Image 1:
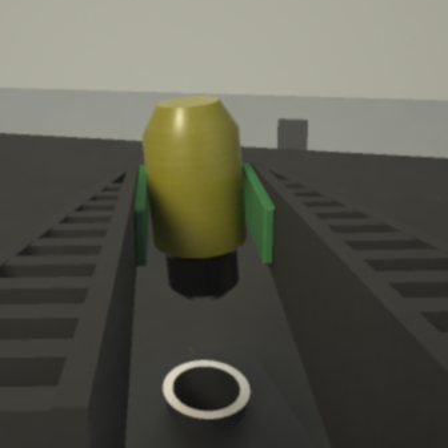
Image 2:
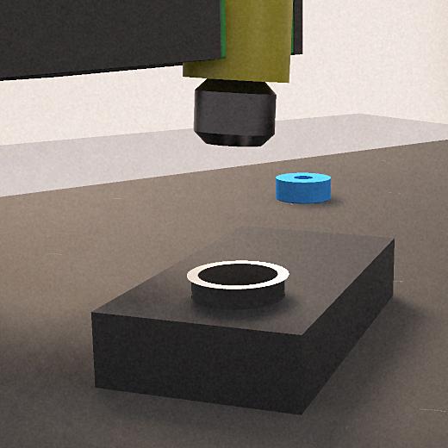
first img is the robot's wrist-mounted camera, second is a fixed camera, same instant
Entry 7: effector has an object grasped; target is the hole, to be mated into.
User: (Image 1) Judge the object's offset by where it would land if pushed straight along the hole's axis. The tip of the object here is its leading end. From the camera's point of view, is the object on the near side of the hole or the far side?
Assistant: The near side.

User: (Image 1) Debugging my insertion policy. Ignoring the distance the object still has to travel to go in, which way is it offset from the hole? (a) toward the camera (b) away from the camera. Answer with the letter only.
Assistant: a

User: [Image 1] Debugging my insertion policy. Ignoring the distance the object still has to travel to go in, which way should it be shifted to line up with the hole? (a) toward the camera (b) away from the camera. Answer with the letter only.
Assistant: b

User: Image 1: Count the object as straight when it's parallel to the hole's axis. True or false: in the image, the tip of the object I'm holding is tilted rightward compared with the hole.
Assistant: True

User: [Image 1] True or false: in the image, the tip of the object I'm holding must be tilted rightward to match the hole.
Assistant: False
